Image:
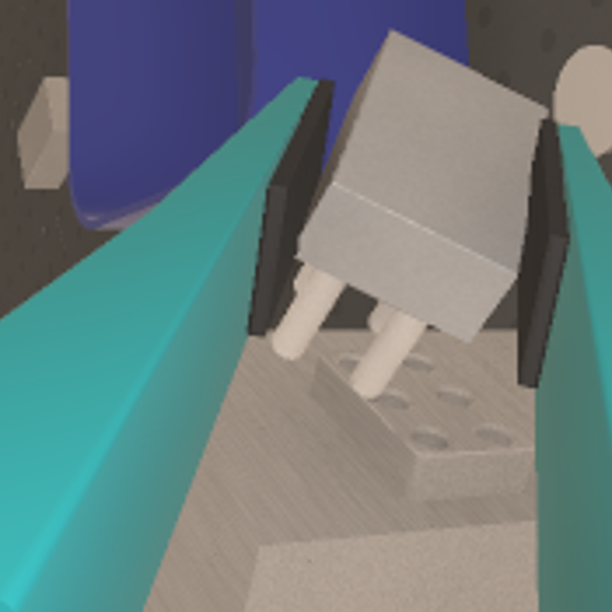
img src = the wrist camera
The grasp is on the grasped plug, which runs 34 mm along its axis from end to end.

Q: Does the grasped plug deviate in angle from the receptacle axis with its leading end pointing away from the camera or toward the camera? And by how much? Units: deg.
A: Away, 22°
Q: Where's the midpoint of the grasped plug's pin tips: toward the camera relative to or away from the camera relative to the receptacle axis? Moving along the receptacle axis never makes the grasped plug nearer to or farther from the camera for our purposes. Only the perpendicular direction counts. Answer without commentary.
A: Toward
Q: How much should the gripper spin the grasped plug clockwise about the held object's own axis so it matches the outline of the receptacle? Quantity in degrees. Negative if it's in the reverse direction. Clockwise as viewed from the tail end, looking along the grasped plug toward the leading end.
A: -34
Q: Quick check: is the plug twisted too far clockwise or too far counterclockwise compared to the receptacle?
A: clockwise
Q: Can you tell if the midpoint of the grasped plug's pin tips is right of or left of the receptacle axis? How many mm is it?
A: Left, 14 mm
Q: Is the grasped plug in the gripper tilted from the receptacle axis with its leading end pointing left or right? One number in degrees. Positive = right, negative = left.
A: -15
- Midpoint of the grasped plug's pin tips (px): [346, 307]
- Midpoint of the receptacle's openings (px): [423, 397]
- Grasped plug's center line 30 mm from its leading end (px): [437, 162]
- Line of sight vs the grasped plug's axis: 48°
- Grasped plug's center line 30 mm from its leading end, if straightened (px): [393, 108]
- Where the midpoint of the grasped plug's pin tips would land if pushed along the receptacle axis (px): [319, 419]
